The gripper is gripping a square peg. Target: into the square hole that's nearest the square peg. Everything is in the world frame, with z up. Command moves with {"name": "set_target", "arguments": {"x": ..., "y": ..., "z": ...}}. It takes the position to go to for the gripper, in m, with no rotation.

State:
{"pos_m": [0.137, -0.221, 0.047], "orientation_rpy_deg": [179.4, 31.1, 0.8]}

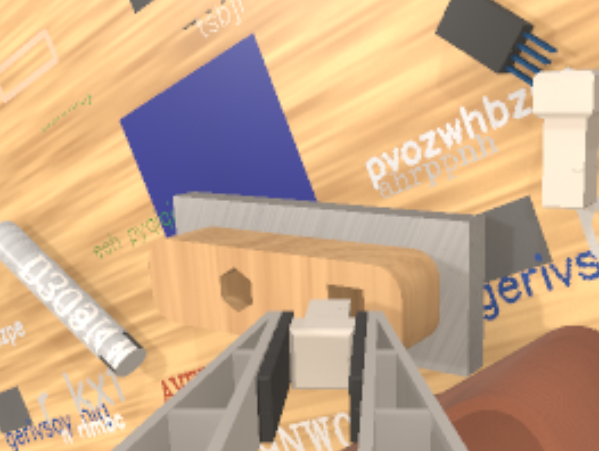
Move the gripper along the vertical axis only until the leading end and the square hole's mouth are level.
{"name": "set_target", "arguments": {"x": 0.137, "y": -0.221, "z": 0.041}}
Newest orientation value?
[179.4, 31.1, 0.8]
